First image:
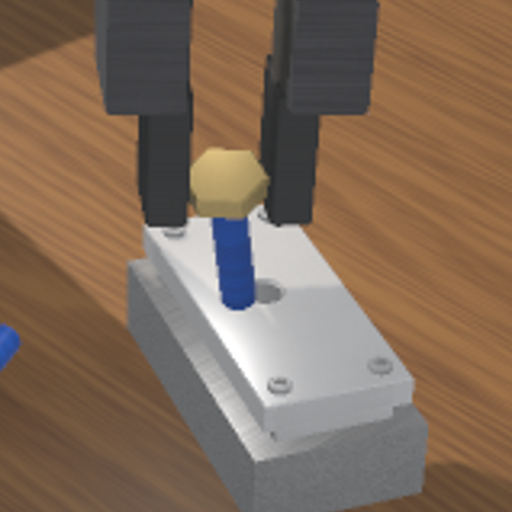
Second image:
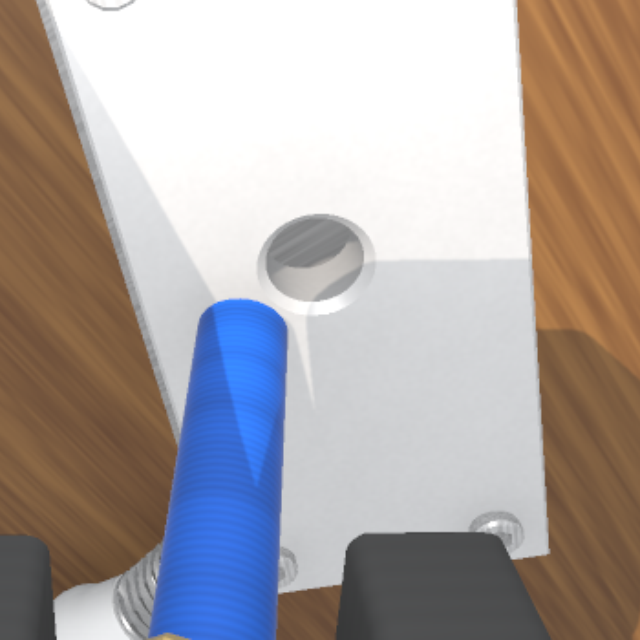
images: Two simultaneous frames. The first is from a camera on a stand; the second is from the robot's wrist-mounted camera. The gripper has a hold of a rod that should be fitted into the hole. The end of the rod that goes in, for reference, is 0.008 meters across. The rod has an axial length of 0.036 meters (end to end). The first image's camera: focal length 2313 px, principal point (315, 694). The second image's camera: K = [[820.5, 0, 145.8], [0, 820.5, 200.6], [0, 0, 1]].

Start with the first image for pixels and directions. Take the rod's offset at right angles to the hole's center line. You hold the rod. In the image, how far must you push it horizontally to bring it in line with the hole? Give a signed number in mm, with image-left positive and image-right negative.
-5.4 mm
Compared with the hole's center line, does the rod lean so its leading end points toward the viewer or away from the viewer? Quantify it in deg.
11.7° away
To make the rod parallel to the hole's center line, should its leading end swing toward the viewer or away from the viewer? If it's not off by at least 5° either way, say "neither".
toward
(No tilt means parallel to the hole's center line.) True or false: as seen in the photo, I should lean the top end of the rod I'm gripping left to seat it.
False
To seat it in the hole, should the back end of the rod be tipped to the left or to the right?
right
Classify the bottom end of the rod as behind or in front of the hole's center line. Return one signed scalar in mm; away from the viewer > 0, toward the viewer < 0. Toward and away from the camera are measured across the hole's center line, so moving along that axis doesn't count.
-6.4
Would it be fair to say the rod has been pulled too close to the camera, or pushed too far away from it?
pulled
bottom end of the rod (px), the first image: (238, 297)
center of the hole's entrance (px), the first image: (263, 290)
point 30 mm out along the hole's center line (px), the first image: (268, 172)
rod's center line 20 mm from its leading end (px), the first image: (231, 230)
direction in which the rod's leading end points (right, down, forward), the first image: [0.06, 0.58, 0.82]
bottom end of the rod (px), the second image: (242, 331)
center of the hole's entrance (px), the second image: (316, 266)
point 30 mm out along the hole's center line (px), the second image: (399, 549)
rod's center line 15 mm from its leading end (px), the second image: (228, 477)
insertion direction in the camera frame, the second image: [0.03, -0.45, 0.89]
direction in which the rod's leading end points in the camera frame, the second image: [0.16, -0.60, 0.78]
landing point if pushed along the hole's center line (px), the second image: (240, 317)
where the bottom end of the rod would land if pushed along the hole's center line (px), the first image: (238, 305)
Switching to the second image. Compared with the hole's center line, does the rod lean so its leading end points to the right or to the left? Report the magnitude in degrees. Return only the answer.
9.9° right
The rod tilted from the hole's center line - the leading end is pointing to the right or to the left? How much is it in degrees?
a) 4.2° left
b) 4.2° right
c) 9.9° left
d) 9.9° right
d
